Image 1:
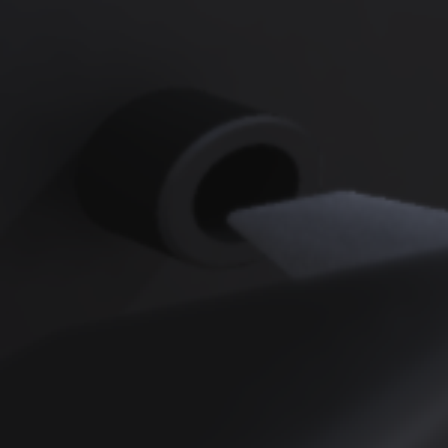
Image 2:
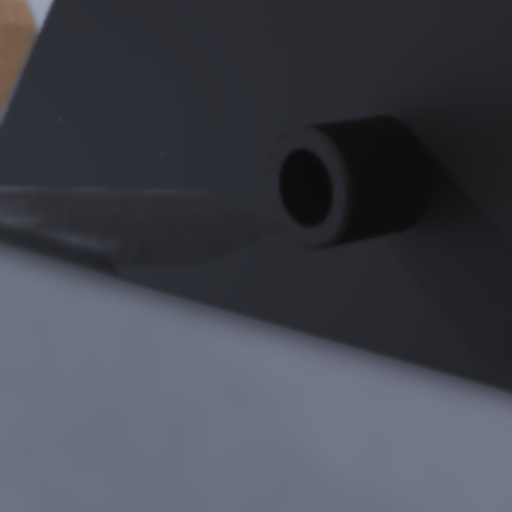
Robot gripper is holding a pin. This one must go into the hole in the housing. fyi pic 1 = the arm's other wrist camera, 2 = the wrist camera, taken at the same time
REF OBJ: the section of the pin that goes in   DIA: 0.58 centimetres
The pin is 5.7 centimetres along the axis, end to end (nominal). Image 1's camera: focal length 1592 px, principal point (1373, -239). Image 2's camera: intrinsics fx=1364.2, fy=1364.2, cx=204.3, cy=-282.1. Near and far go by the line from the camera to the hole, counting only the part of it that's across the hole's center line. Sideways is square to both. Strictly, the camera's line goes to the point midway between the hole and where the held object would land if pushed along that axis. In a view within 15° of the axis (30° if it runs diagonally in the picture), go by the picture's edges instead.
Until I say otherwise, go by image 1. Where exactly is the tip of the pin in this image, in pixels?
(234, 218)
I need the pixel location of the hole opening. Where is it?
(247, 193)
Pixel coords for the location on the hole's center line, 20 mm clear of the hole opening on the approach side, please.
(429, 260)
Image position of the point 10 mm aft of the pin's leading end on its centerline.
(345, 241)
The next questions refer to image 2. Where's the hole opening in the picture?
(305, 188)
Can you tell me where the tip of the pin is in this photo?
(276, 227)
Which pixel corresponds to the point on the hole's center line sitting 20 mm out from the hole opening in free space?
(123, 220)
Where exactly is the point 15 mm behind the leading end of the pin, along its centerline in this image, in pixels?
(134, 228)
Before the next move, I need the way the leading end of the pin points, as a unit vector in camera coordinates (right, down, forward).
[0.77, 0.22, 0.60]
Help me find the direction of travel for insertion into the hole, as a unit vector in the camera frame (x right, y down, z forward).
[0.75, 0.10, 0.65]
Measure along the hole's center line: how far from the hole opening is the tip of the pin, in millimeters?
3.8 mm
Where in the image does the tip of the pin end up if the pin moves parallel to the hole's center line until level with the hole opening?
(308, 221)
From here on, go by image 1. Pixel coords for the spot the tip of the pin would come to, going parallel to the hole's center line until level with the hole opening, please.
(201, 205)
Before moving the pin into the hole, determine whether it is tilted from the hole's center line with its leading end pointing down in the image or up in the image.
Down
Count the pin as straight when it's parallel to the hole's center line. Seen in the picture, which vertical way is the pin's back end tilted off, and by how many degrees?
Up, 6°
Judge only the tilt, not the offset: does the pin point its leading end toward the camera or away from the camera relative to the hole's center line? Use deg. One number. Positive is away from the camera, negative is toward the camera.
-5
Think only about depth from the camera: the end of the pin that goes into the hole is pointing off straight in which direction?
Toward the camera
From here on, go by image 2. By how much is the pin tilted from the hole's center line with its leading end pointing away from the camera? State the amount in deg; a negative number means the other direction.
0
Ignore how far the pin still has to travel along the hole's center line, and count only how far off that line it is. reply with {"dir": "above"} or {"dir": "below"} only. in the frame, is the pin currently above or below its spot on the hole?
{"dir": "below"}
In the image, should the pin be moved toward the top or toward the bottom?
Top
